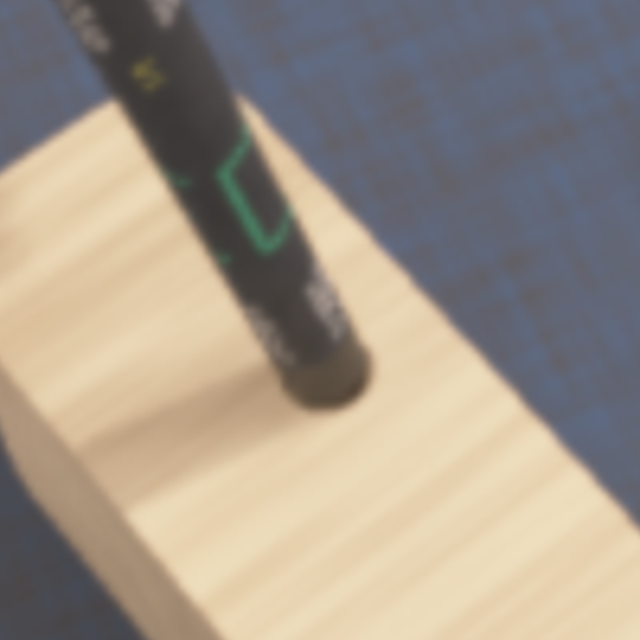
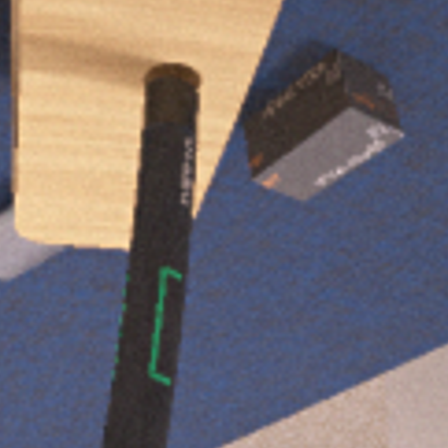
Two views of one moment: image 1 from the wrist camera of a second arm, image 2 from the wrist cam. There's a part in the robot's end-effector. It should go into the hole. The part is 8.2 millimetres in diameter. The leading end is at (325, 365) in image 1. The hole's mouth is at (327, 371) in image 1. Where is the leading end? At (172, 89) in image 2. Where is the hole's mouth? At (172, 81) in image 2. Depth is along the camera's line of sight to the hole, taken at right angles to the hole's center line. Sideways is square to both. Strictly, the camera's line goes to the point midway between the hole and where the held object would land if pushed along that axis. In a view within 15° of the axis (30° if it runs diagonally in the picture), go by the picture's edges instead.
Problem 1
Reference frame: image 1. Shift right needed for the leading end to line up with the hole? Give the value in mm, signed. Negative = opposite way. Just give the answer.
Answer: 0.1
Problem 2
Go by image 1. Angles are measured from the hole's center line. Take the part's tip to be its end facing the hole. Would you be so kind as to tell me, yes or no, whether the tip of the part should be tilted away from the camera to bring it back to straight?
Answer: No
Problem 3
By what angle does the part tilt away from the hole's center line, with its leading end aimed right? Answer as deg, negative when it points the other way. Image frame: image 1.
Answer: 7
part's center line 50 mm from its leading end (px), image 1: (187, 119)
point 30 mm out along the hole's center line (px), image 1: (289, 200)
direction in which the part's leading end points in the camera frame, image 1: [0.14, 0.45, 0.88]
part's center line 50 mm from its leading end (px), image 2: (140, 402)
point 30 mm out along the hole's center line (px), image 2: (191, 256)
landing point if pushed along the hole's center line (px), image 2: (171, 81)
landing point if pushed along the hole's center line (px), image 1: (326, 373)
